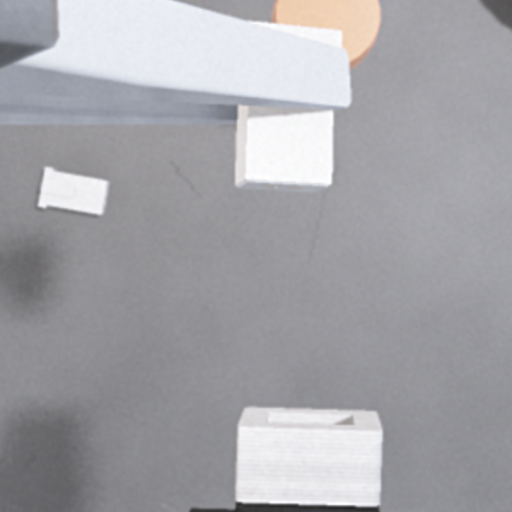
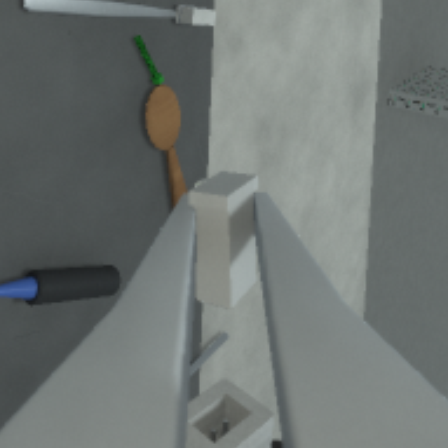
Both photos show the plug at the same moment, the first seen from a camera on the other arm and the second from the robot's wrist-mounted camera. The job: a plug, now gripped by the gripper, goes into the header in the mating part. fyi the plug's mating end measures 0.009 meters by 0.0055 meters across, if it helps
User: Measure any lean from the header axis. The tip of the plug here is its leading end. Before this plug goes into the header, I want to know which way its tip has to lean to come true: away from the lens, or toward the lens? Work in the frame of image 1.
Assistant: Away from the lens
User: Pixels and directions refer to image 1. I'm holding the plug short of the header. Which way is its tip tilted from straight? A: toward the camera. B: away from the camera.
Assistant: A
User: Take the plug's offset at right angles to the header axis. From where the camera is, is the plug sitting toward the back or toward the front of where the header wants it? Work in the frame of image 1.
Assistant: front
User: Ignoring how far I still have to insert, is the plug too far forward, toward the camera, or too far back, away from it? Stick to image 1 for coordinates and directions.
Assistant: It's too far forward.
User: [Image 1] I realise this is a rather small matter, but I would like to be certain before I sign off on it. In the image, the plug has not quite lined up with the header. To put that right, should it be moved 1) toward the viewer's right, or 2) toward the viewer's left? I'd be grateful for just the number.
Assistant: 1
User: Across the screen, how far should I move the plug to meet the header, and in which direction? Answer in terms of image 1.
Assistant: 4 mm to the right
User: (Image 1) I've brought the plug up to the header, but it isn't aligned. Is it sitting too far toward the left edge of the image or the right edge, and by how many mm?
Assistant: The left edge, 4 mm
